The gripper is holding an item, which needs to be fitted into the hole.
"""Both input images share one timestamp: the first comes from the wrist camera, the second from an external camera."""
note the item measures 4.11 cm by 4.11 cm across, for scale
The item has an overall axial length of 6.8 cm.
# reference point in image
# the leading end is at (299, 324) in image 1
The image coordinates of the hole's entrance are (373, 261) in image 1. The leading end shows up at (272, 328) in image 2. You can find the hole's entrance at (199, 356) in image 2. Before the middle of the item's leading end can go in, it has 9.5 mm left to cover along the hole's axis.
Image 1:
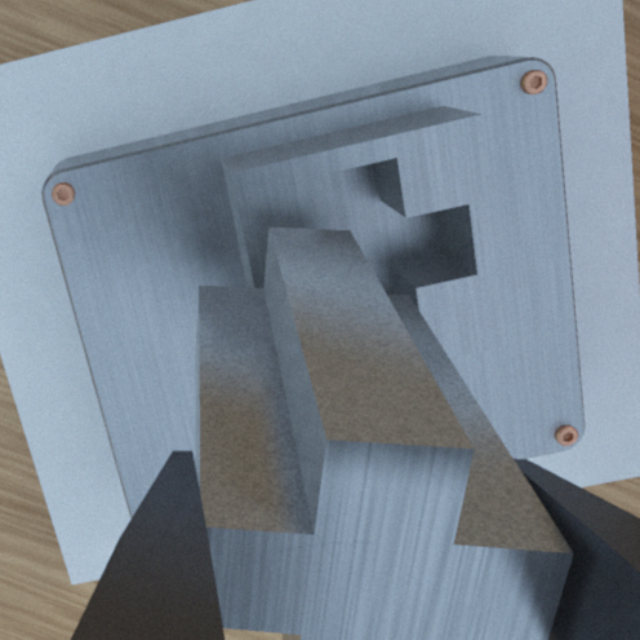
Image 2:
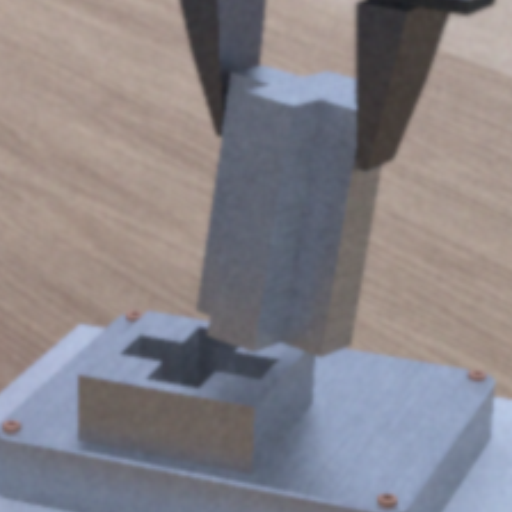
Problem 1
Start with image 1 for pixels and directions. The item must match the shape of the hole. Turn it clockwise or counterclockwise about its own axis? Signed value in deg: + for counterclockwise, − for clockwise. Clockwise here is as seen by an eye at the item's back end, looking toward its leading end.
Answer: 15
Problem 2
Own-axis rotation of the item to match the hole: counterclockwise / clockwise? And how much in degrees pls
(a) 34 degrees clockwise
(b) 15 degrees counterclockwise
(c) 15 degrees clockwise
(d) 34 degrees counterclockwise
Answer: b
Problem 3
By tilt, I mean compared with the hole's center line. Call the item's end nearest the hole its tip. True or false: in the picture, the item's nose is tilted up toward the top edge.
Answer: True
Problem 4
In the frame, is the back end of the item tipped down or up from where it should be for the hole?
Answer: down
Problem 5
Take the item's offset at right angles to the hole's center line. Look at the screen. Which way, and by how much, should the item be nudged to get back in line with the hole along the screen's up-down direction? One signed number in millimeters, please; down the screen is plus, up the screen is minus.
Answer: -10.5 mm
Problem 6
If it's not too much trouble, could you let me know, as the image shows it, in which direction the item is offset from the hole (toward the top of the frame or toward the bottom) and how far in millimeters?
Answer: Toward the bottom of the frame, 10.5 mm
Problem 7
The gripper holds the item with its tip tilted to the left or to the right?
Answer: The tip is tilted to the right.
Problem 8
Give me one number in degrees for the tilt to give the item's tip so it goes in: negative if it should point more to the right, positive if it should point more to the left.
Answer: +4°
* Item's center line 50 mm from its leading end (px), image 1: (345, 488)
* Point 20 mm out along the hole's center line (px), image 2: (201, 289)
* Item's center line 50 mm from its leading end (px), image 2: (300, 153)
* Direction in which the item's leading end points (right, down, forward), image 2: [-0.11, 0.94, 0.32]
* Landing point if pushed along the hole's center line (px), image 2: (271, 360)
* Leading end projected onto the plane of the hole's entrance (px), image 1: (290, 308)
